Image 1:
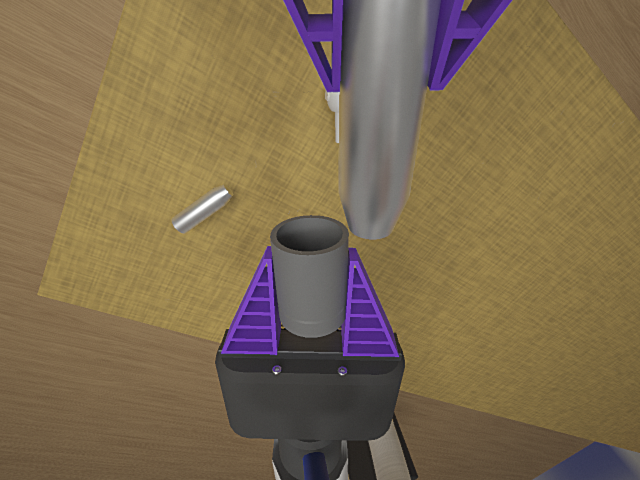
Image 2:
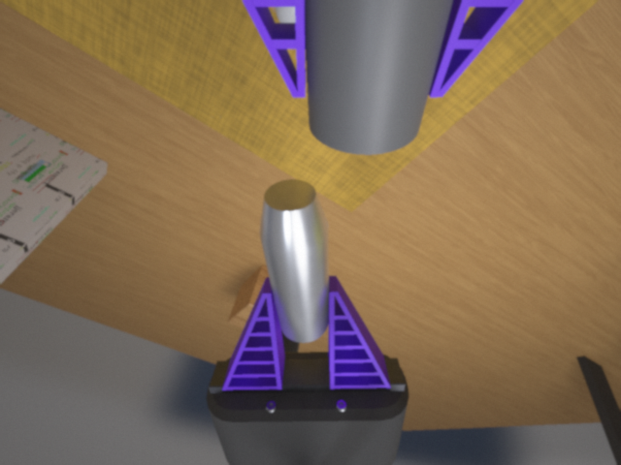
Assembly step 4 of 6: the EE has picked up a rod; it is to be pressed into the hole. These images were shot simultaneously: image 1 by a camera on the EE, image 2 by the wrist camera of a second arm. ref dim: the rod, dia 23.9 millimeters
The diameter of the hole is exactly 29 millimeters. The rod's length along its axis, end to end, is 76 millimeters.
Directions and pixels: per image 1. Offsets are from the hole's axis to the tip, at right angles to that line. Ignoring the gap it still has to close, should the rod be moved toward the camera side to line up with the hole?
No
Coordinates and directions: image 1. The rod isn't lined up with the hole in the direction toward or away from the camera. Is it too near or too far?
Too near
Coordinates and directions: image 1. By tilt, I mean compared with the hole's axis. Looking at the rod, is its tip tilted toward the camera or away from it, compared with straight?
away
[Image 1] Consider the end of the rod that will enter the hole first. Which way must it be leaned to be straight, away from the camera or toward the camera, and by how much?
Toward the camera, 5°
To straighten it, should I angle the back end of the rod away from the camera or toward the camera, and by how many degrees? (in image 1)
Away from the camera, 5 degrees
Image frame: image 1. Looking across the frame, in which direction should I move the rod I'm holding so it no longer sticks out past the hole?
To the left.
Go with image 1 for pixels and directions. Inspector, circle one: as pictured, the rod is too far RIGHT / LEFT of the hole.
Right
